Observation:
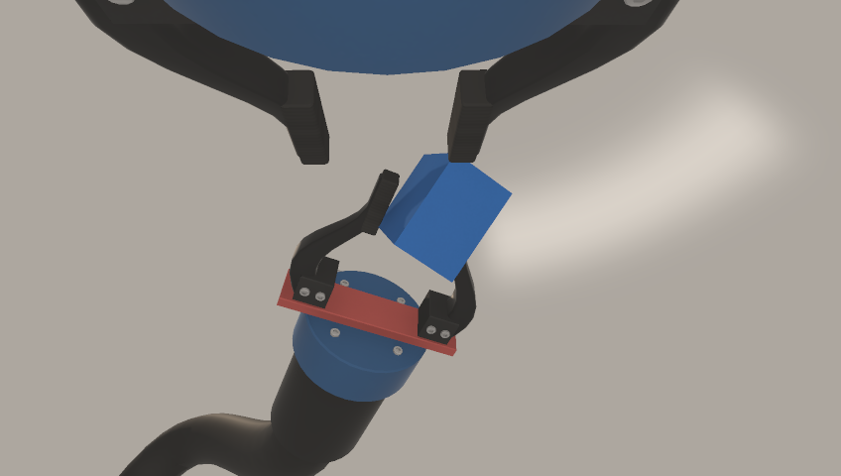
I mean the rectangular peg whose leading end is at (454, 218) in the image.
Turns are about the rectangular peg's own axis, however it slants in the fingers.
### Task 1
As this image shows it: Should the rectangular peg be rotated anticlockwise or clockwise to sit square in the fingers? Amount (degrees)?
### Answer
anticlockwise, 15°

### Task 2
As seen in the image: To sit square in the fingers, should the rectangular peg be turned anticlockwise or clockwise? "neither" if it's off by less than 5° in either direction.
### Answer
anticlockwise

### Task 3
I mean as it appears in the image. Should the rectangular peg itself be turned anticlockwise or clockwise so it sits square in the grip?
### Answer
anticlockwise

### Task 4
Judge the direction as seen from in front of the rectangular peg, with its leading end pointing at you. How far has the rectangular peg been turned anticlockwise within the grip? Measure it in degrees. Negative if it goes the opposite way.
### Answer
-15
